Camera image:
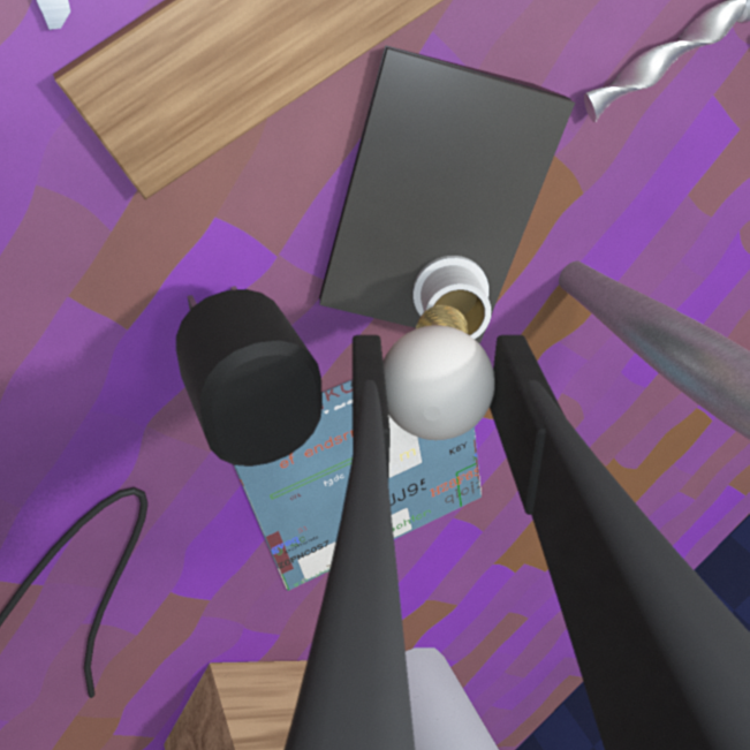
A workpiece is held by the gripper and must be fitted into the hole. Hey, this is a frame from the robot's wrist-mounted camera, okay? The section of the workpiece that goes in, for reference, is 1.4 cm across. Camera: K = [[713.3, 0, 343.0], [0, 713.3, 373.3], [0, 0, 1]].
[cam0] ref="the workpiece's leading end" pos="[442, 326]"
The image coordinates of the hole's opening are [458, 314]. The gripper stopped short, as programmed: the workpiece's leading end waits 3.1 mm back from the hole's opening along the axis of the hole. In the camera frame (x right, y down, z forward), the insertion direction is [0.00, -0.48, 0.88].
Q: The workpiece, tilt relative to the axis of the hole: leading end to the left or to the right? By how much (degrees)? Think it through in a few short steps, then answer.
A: Leading end at [442, 326]
30 mm back along its center line: [436, 381]
If it were straight, that would be at [457, 380]
The difference has a component of 20.7 px to the left
At about 4.22 px/mm, that's 20.7 / 4.22 = 4.9 mm
Its rear end leans asin(4.9 / 30) = 9° that way, so its leading end points to the right
=> Right, 9°

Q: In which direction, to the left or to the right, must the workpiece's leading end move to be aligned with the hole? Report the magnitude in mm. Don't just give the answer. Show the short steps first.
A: Leading end at [442, 326], hole at [458, 314]
Gap along the axis ≈ 3.1 mm
Pushed straight in, it lands at [440, 322]
Its miss has a component of 18.8 px to the left
Scale that way ≈ 3.64 px/mm
Offset = 18.8 / 3.64 = 5.2 mm
=> Right, 5.2 mm
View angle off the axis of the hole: 26°
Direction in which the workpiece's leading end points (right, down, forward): [0.17, -0.49, 0.85]
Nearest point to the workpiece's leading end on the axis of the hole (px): [459, 319]
